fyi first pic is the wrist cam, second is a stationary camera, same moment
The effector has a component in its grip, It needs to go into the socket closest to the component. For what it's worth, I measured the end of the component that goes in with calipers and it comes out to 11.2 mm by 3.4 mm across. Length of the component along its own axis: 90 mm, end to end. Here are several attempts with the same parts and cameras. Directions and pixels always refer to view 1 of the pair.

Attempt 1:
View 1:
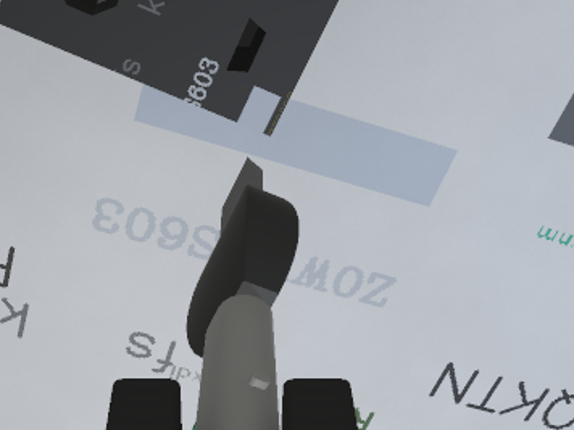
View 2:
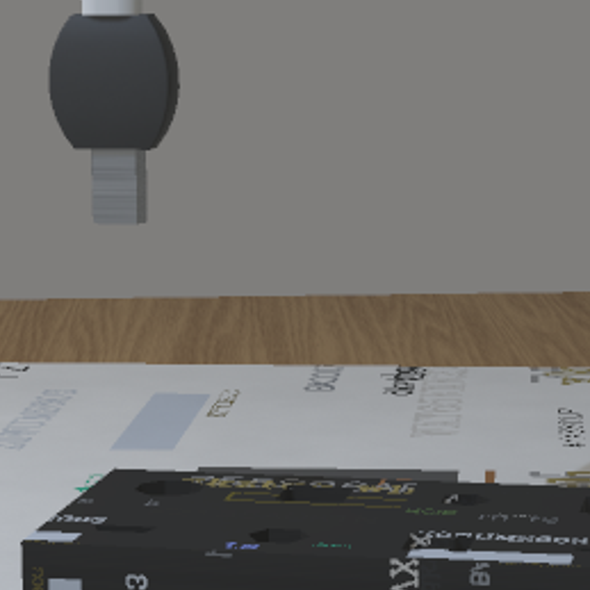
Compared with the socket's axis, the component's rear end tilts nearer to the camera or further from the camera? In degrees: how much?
0 deg
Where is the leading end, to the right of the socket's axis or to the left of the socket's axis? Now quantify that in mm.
0.1 mm right
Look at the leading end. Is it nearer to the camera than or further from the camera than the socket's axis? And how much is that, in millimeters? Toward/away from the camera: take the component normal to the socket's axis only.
0.4 mm nearer

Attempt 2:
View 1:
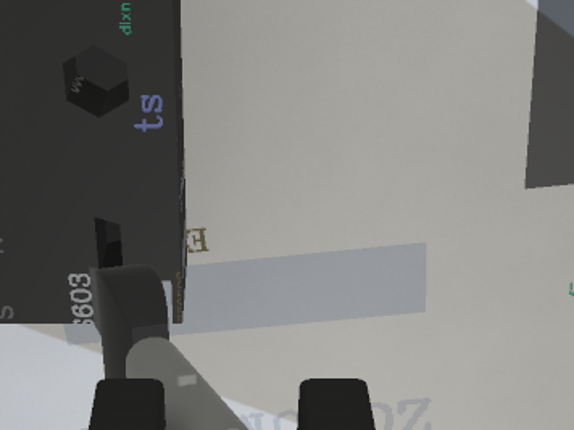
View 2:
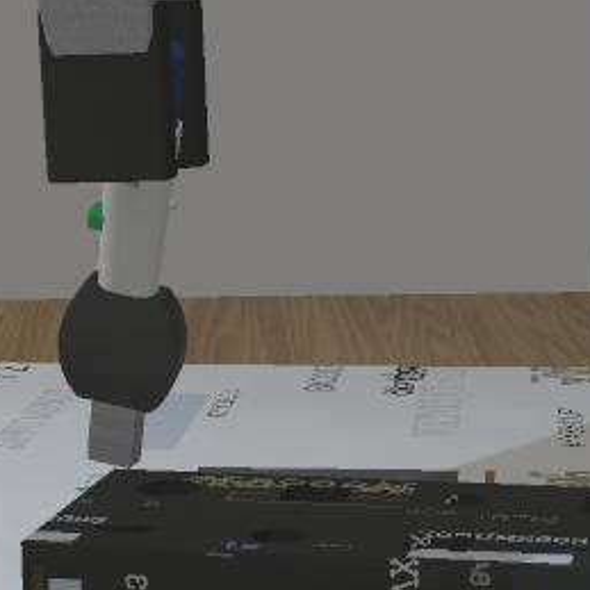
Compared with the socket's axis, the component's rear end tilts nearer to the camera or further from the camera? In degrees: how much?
16 deg nearer
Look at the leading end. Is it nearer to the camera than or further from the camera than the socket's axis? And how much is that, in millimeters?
2.3 mm further

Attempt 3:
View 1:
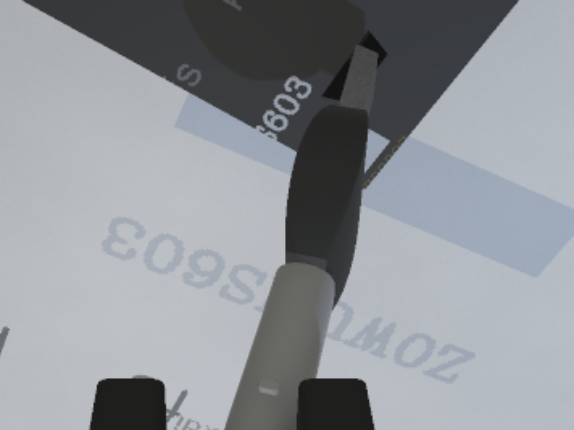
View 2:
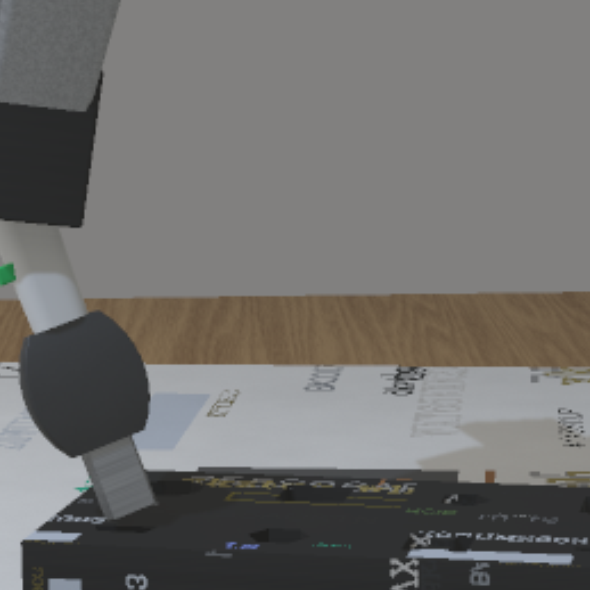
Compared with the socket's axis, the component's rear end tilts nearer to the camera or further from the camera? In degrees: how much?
16 deg further
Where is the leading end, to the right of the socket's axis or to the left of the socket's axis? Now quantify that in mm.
1.3 mm right
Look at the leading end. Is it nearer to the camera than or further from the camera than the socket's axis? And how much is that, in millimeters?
1.7 mm nearer

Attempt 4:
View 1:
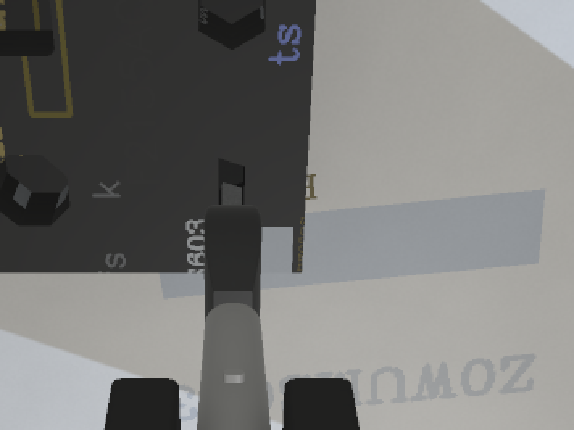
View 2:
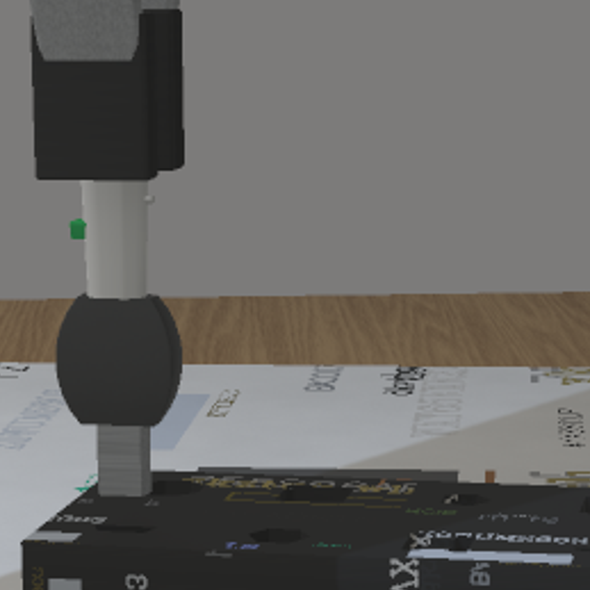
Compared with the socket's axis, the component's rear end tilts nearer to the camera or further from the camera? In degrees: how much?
0 deg
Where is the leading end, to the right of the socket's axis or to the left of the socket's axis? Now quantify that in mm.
0.0 mm
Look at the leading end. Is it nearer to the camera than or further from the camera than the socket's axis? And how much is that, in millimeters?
0.0 mm

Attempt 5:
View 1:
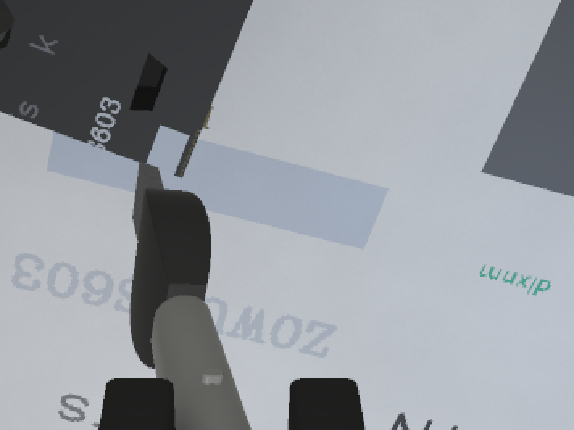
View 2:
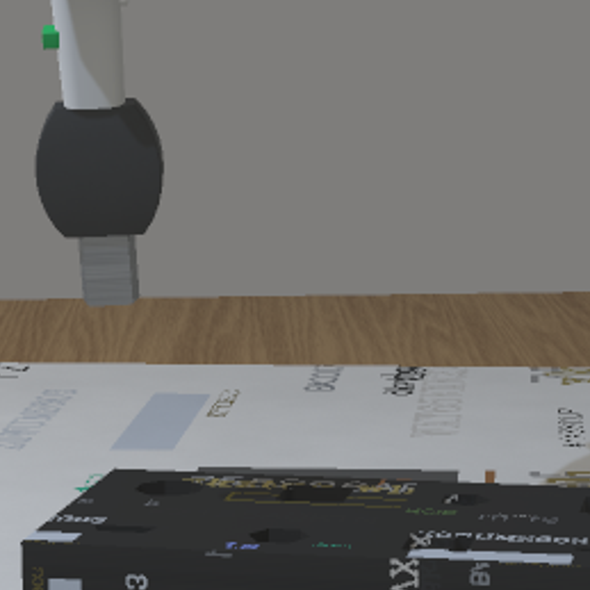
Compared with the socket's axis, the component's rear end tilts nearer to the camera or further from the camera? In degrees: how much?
2 deg further
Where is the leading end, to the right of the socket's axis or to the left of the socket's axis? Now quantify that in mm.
2.5 mm right
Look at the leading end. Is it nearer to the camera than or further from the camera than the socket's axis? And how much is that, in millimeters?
1.0 mm further
